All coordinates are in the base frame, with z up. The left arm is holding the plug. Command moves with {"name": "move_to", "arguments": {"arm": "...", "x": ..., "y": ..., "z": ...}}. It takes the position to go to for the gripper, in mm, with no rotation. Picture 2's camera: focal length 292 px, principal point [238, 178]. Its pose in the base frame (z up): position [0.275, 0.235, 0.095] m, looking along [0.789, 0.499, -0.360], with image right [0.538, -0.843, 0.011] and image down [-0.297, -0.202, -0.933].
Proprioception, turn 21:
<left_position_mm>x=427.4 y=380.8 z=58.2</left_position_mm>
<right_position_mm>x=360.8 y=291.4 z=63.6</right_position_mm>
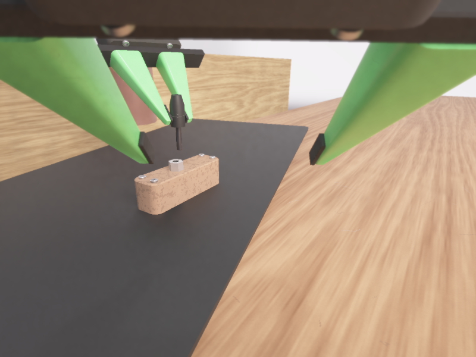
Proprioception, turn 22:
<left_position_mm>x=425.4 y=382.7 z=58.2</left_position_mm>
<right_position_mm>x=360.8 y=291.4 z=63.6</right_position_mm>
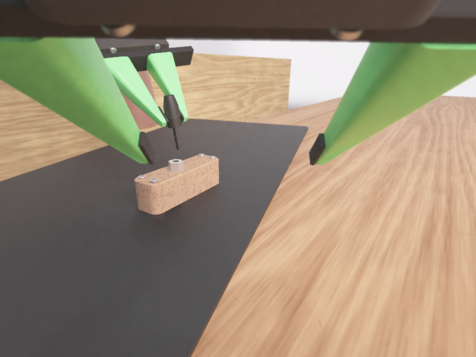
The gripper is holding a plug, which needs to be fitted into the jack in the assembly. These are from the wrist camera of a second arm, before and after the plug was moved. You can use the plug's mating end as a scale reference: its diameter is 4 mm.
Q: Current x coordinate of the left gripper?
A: 425.4 mm
